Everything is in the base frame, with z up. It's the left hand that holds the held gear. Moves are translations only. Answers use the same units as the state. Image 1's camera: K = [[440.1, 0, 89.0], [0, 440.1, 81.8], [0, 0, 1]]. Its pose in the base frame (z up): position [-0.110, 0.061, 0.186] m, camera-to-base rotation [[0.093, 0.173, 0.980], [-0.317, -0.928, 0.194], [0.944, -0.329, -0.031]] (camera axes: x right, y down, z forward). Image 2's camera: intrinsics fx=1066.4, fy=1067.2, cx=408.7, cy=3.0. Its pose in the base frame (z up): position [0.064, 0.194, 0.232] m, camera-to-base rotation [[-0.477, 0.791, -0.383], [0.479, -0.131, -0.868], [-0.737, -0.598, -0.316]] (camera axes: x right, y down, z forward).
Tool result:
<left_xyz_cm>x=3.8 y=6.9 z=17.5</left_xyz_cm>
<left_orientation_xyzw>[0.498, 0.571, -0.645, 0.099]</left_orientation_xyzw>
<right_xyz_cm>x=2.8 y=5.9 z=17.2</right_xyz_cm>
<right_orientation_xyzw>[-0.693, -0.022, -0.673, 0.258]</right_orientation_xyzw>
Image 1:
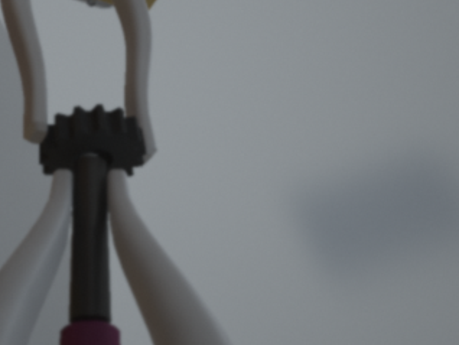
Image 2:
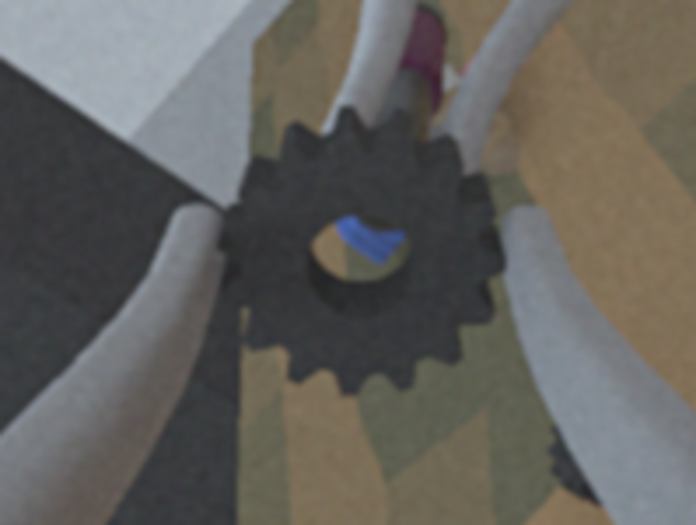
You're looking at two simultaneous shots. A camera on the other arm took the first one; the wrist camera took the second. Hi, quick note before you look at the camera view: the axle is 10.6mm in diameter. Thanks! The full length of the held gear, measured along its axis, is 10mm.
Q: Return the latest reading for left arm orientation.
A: [0.498, 0.571, -0.645, 0.099]

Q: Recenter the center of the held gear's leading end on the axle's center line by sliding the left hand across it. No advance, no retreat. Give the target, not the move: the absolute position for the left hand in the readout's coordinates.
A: x=3.4 y=7.2 z=17.5
